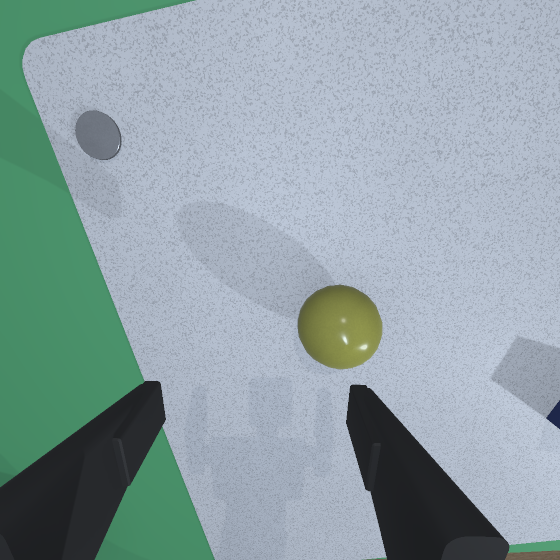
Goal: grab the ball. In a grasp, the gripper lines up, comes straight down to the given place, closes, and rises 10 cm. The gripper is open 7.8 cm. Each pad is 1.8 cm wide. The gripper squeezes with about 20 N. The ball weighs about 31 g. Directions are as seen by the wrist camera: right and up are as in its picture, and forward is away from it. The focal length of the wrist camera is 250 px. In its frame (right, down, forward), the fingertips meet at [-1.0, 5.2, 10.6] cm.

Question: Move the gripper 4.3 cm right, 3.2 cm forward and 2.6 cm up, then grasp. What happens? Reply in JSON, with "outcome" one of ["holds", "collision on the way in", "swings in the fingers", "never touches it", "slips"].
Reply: {"outcome": "holds"}

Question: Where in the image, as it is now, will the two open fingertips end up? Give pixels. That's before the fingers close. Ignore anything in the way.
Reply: [268, 326] and [409, 328]

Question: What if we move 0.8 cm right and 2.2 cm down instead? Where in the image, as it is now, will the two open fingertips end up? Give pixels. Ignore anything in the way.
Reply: [182, 451] and [366, 455]
